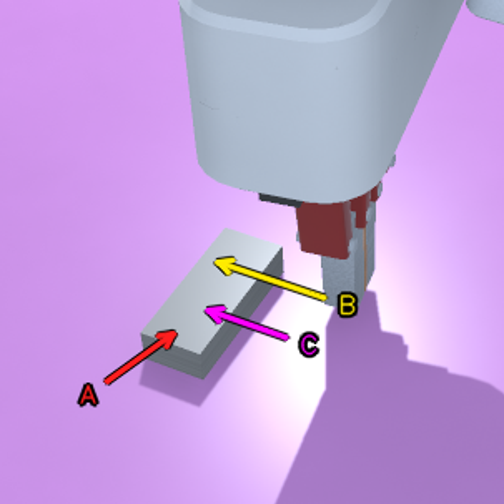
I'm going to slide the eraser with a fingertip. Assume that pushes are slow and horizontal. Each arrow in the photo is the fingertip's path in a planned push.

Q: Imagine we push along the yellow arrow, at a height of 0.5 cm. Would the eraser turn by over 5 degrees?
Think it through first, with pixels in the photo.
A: The push goes from [324, 297] to [218, 262].
In the photo, it goes mostly left.
The center of mass is at [214, 301].
The push's line passes above the center of mass.
Pushing left, above the center of mass, turns it counterclockwise.
Answer: Yes.
